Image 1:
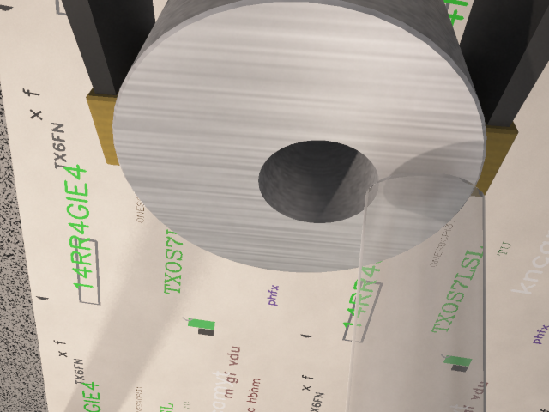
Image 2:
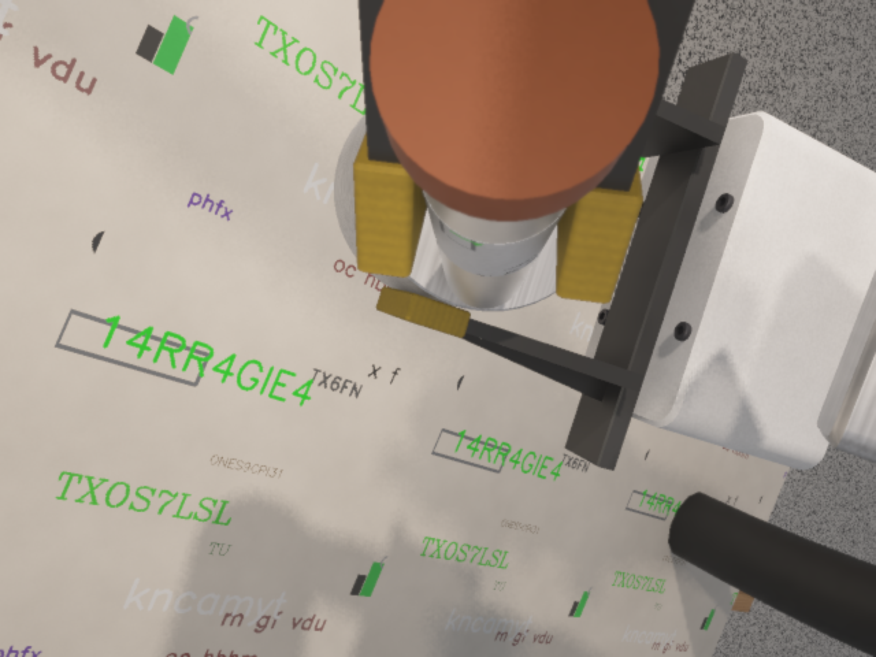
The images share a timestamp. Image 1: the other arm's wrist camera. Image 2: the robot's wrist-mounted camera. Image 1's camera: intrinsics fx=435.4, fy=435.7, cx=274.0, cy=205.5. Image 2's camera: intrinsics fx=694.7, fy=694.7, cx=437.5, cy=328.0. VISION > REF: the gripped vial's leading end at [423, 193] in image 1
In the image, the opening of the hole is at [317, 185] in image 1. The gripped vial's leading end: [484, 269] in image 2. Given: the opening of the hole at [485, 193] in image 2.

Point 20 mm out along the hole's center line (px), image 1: [313, 293]
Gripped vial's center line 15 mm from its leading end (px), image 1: [418, 292]
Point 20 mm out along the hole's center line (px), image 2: [521, 184]
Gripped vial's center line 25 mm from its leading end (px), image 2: [487, 247]
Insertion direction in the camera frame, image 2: [-0.28, -0.10, 0.96]
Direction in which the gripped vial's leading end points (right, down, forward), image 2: [0.05, 0.07, 1.00]
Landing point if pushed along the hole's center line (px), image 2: [479, 268]
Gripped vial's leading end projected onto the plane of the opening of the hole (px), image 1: [420, 177]
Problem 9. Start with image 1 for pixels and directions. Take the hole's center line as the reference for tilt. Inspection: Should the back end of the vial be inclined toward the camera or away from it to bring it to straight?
The back end should be inclined 19° toward the camera.
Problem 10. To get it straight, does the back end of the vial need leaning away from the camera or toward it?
Toward the camera
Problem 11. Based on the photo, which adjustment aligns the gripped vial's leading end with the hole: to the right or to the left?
Left
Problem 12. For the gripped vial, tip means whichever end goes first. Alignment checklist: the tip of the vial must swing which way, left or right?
left
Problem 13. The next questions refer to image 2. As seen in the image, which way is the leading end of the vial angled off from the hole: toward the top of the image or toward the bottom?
bottom
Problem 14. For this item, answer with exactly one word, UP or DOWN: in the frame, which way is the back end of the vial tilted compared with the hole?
UP
